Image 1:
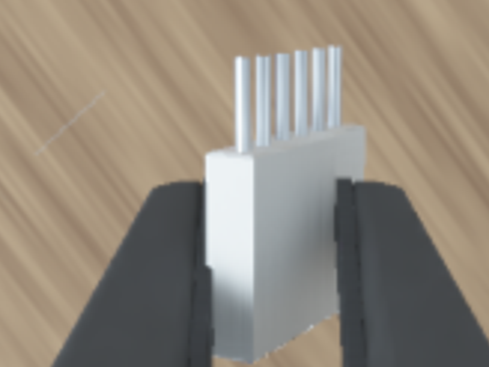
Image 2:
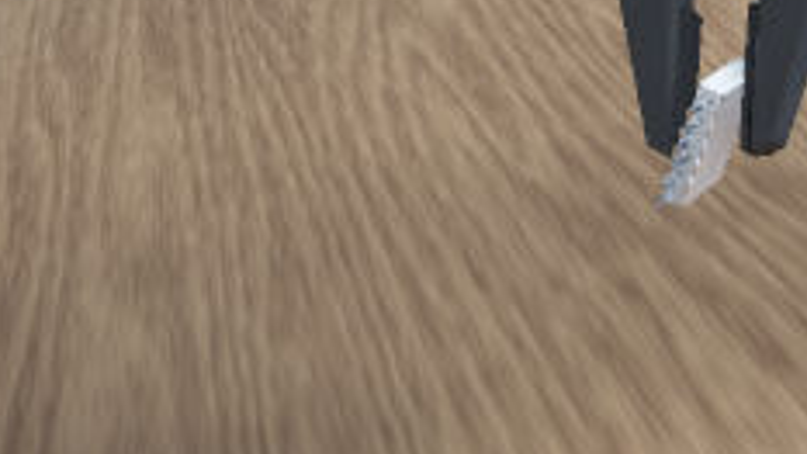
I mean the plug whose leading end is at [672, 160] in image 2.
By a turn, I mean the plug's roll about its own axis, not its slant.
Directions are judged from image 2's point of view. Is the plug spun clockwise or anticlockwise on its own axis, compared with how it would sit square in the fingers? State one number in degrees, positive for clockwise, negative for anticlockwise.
29
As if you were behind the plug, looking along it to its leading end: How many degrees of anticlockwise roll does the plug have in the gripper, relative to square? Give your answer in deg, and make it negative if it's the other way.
29
